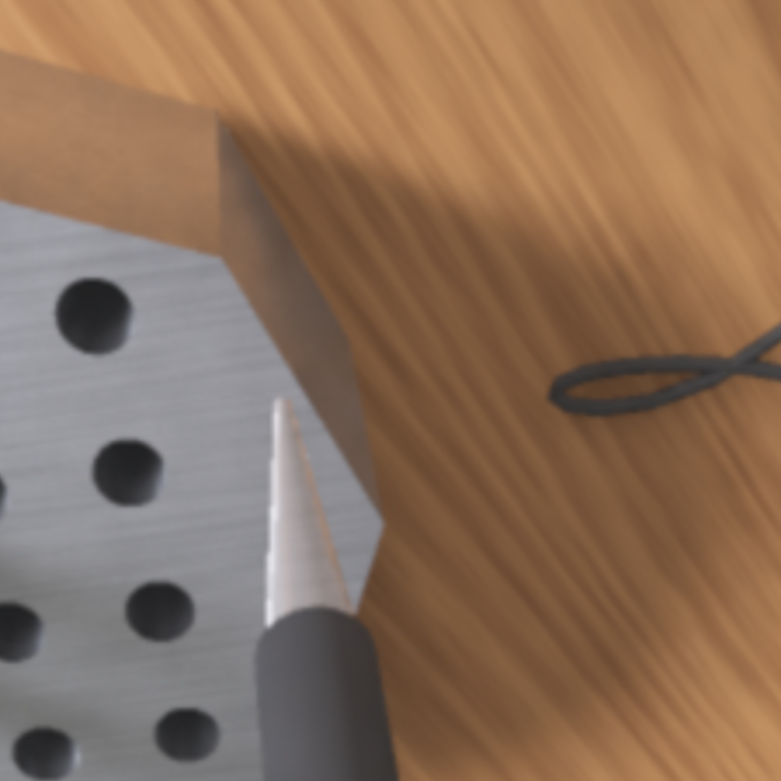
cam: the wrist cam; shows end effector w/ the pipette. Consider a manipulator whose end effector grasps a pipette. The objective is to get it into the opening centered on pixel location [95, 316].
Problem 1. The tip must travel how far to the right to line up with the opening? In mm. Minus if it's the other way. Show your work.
Tip at (283,404), opening at (95,316)
Gap along the axis ≈ 56.7 mm
Pushed straight in, it lands at (266,237)
Its miss has a component of 169.8 px to the right
Scale that way ≈ 7.09 px/mm
Offset = 169.8 / 7.09 = 23.9 mm
Answer: -23.9

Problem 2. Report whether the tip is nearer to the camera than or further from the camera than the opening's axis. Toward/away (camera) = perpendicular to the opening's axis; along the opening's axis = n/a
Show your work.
Tip at (283,404), opening at (95,316)
Gap along the axis ≈ 56.7 mm
Pushed straight in, it lands at (266,237)
Its miss has a component of 89.7 px nearer to the camera
Scale that way ≈ 7.01 px/mm
Offset = 89.7 / 7.01 = 12.8 mm
Answer: nearer

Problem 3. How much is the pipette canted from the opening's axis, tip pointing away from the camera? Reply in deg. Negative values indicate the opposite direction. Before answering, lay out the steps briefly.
Tip at (283,404)
50 mm back along its center line: (314,647)
If it were straight, that would be at (306,633)
The difference has a component of 14.1 px further from the camera
At about 9.51 px/mm, that's 14.1 / 9.51 = 1.5 mm
Its rear end leans asin(1.5 / 50) = 2° that way, so its tip points nearer to the camera
Answer: -2

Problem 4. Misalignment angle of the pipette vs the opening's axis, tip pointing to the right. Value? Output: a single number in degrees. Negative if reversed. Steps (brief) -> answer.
Tip at (283,404)
50 mm back along its center line: (314,647)
If it were straight, that would be at (306,633)
The difference has a component of 9.2 px to the right
At about 10.99 px/mm, that's 9.2 / 10.99 = 0.8 mm
Its rear end leans asin(0.8 / 50) = 1° that way, so its tip points to the left
Answer: -1
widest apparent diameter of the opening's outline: 82 px
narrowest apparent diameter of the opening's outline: 76 px
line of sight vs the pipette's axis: 25°
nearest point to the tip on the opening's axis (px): (72,497)
